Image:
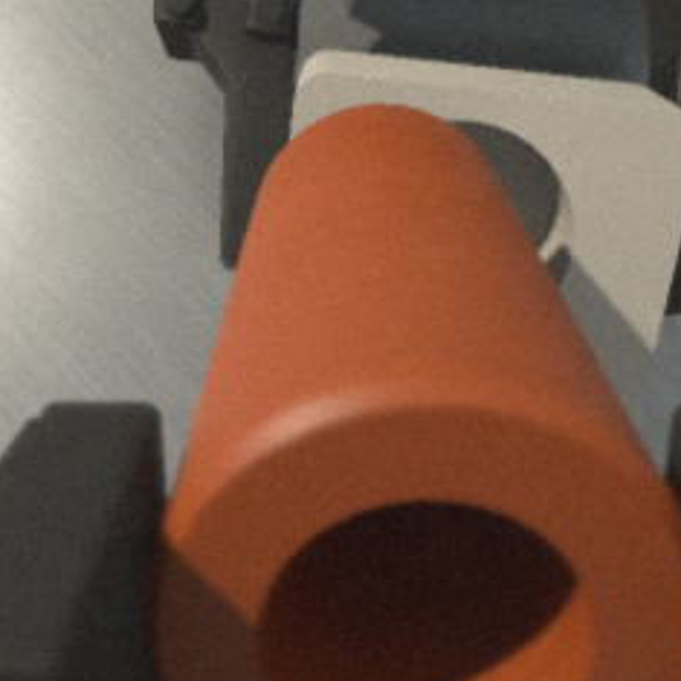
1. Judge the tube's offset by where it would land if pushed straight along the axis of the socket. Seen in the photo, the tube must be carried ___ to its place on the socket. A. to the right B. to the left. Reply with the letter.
A

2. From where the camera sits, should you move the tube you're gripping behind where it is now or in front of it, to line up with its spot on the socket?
Behind
